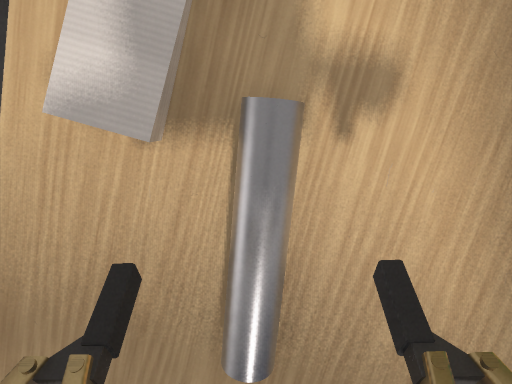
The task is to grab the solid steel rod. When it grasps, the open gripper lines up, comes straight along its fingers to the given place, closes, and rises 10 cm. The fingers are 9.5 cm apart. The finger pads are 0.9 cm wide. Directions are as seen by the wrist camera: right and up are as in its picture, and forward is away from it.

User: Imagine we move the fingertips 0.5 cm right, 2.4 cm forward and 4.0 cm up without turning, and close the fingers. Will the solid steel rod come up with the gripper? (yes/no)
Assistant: no

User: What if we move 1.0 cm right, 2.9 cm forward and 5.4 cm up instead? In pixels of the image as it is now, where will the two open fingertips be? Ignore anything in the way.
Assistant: (179, 147) and (372, 143)

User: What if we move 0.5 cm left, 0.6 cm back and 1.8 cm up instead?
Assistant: (121, 227) and (368, 224)

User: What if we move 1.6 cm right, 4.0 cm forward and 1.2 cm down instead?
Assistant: (196, 275) and (376, 273)

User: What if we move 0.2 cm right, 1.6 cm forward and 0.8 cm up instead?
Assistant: (155, 243) and (365, 241)

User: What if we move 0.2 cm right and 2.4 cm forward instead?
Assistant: (161, 258) and (360, 256)

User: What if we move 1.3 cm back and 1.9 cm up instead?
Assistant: (125, 228) and (388, 224)

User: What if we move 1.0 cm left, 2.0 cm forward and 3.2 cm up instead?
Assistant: (133, 191) and (337, 188)
